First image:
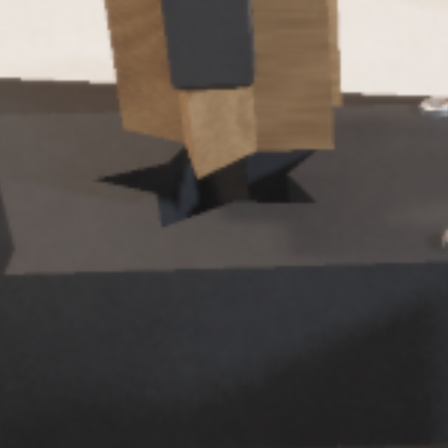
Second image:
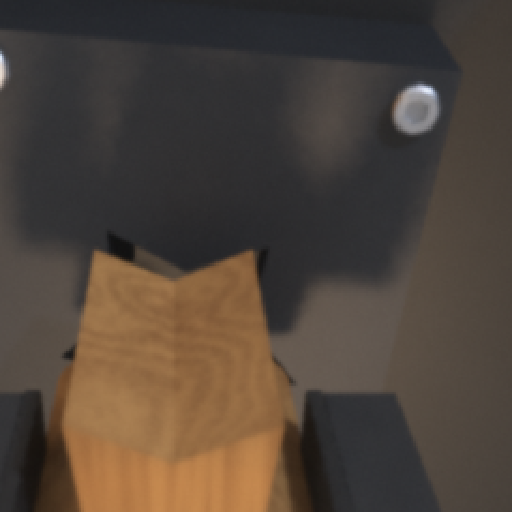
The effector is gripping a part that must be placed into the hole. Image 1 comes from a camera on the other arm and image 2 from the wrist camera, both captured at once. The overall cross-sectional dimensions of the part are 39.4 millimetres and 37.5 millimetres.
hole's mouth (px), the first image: (218, 176)
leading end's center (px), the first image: (238, 123)
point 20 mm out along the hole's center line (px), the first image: (209, 72)
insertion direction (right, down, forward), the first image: [0.02, 0.90, 0.43]
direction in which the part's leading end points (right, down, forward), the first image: [0.01, 0.84, 0.54]
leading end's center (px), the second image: (173, 343)
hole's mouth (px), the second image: (180, 337)
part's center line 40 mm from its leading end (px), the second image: (173, 501)
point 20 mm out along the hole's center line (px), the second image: (165, 398)
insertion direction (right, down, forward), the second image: [0.12, -0.59, 0.80]
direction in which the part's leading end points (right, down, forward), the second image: [0.00, -0.60, 0.80]
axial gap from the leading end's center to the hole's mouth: 10.2 mm
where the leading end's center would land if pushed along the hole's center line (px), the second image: (180, 314)
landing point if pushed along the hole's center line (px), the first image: (242, 175)

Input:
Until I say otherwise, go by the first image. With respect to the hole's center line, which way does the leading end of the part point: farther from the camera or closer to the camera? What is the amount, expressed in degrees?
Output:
farther, 7°

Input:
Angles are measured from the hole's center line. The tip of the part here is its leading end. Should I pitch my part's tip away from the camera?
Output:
No.

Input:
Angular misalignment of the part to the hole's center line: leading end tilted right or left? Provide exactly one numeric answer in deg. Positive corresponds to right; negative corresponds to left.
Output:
1

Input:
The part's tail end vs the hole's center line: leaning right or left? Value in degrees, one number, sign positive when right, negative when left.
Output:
-1

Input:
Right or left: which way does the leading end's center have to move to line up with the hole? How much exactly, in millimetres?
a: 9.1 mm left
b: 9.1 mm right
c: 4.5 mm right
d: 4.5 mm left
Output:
d

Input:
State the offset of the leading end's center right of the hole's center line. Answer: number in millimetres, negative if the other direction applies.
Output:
4.5

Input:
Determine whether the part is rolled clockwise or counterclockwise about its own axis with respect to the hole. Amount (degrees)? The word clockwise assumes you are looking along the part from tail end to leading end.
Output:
counterclockwise, 3°

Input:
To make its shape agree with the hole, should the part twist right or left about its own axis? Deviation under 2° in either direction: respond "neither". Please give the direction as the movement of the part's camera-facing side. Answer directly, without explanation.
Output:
left
